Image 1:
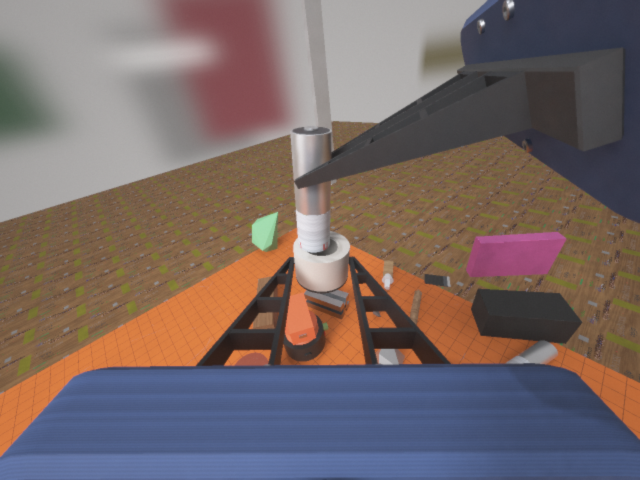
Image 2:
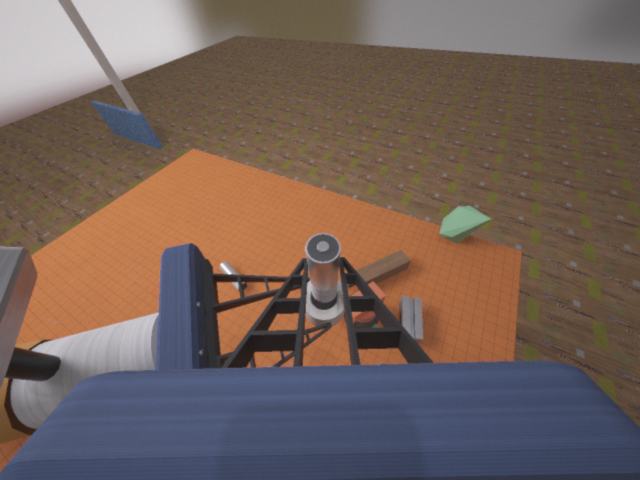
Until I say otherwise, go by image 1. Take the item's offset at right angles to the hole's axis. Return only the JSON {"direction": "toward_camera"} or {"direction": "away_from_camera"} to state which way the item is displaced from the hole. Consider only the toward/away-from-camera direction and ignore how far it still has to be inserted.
{"direction": "away_from_camera"}

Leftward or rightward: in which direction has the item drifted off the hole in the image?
Leftward

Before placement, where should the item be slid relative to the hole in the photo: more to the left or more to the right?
It should be slid more to the right.
